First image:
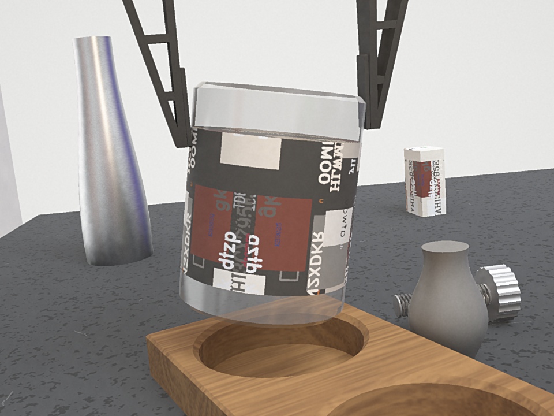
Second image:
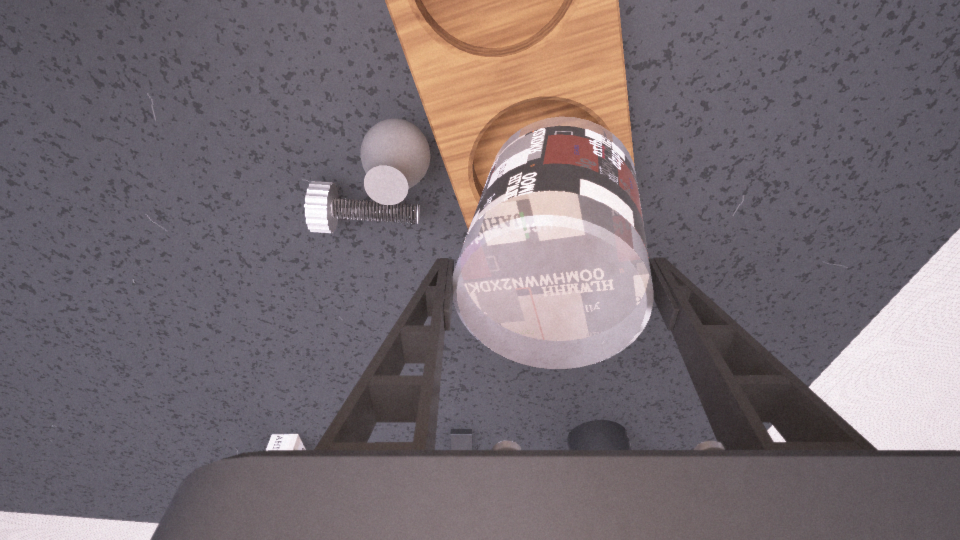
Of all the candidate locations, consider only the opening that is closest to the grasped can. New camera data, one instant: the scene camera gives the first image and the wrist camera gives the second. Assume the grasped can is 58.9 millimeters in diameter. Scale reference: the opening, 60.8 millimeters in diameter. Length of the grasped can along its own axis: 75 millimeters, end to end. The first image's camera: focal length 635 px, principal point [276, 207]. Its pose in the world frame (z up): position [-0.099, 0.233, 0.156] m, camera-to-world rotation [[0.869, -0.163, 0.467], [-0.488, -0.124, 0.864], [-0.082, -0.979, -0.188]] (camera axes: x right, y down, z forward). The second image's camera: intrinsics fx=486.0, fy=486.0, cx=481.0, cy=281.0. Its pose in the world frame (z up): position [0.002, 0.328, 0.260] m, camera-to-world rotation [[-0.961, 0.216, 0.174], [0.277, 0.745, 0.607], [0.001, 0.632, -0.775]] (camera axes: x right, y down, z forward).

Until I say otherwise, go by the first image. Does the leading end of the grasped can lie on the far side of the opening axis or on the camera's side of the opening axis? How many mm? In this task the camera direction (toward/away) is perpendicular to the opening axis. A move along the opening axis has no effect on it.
2.3 mm to the camera's side
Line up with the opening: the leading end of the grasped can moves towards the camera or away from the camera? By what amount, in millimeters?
2.3 mm away
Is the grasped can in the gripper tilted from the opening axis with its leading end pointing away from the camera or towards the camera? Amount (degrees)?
2° towards
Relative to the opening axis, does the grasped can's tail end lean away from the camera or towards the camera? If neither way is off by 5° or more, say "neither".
neither
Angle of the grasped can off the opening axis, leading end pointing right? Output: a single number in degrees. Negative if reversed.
-10
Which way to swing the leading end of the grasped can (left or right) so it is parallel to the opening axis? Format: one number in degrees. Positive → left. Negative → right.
-10
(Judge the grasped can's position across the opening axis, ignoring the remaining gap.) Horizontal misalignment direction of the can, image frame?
left
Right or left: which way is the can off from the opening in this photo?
It's off to the left.
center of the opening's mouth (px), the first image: [280, 337]
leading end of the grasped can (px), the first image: [261, 301]
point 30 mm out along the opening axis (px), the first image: [274, 258]
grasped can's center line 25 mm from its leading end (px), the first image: [267, 233]
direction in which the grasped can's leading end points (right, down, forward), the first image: [-0.09, 0.98, 0.15]
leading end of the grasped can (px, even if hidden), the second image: [561, 185]
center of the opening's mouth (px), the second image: [541, 171]
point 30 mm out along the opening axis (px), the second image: [549, 206]
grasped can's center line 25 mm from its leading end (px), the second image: [557, 217]
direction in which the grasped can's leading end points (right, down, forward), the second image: [0.18, -0.62, 0.77]
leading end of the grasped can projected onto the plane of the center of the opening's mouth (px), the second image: [556, 169]
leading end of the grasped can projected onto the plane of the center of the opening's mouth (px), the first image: [264, 341]
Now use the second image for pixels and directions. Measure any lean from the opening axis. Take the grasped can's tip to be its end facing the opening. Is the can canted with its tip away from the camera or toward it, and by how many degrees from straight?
Tip away from the camera, 3°
